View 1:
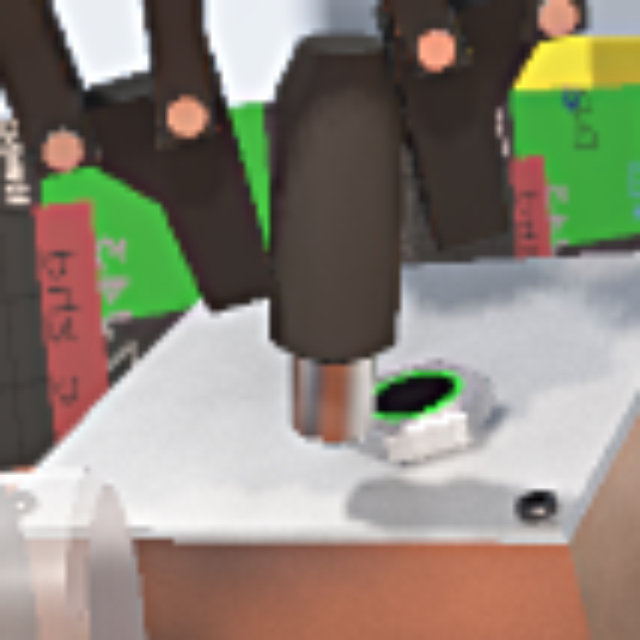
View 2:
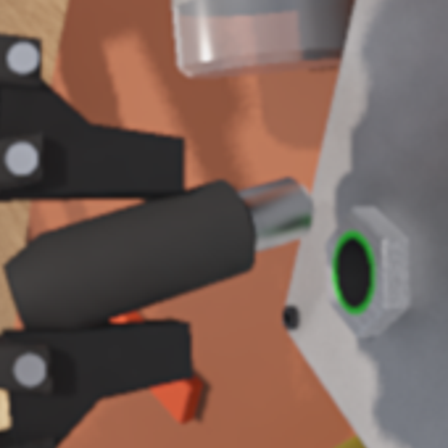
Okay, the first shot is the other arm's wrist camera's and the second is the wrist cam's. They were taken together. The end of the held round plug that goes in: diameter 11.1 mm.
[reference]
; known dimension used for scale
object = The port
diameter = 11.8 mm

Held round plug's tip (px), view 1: (331, 435)
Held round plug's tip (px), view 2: (302, 204)
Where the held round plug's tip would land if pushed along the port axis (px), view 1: (337, 455)
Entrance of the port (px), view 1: (413, 394)
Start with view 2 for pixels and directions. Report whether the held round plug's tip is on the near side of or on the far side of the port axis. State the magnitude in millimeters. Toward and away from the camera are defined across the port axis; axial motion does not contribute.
Far side, 12 mm
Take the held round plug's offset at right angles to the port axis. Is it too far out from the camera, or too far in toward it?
Too far out from the camera, 12 mm.
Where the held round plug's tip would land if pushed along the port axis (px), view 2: (317, 204)
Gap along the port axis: 3 mm
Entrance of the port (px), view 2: (352, 272)
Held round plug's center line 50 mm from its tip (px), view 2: (27, 293)
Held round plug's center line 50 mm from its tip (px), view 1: (340, 60)
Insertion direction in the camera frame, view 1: [0.21, 0.90, 0.38]
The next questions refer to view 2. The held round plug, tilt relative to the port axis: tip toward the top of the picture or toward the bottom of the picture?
Up
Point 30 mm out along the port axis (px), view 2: (177, 281)
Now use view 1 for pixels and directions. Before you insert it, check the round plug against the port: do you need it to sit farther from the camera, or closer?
Farther
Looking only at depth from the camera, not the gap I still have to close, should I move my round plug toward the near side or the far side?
Toward the far side.
